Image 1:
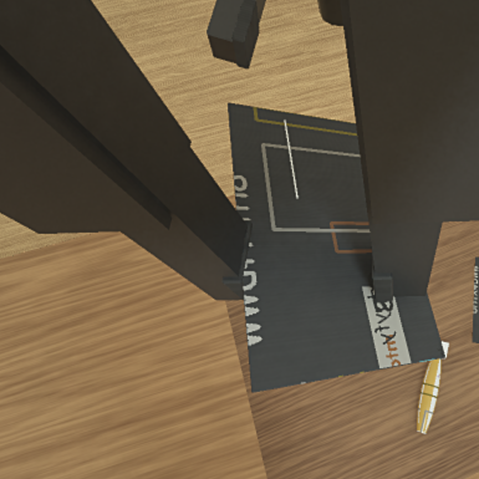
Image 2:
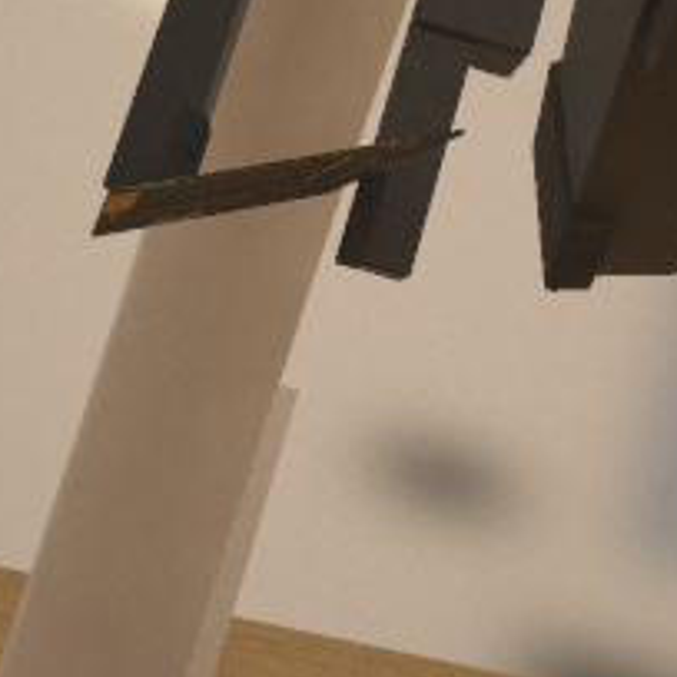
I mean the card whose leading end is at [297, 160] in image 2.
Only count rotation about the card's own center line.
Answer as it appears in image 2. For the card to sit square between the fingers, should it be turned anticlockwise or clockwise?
Clockwise

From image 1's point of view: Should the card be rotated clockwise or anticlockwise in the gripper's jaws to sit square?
Anticlockwise

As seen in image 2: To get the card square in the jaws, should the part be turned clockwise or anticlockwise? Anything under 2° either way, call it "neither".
Clockwise

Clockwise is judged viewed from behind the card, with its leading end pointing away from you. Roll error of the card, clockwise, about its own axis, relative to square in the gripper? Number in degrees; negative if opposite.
+29
